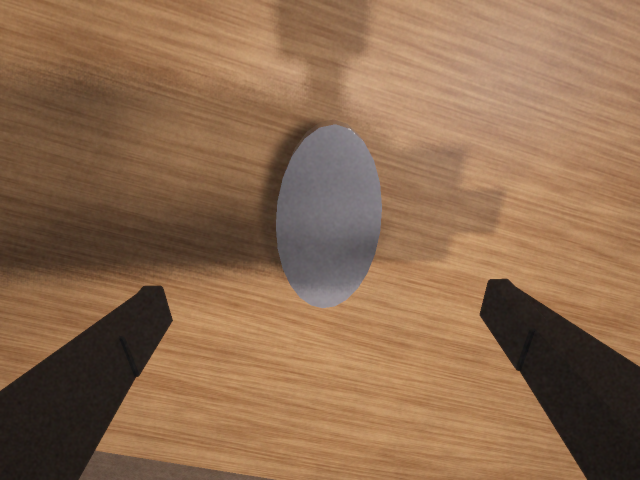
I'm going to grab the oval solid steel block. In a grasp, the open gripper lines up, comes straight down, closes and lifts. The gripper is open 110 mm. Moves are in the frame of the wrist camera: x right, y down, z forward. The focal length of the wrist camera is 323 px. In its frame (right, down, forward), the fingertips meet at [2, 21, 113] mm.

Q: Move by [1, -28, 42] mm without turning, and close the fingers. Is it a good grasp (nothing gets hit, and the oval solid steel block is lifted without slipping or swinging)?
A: Yes

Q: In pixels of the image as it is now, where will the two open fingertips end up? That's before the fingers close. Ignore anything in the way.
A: [211, 228] and [440, 223]

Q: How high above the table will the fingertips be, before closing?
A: 12 mm

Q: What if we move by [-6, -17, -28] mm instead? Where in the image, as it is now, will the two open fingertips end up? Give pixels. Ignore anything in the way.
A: [99, 259] and [514, 250]

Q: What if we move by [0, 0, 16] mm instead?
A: [187, 295] and [462, 290]

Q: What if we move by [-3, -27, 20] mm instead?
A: [183, 228] and [450, 222]

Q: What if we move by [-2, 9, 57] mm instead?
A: [214, 299] and [423, 295]
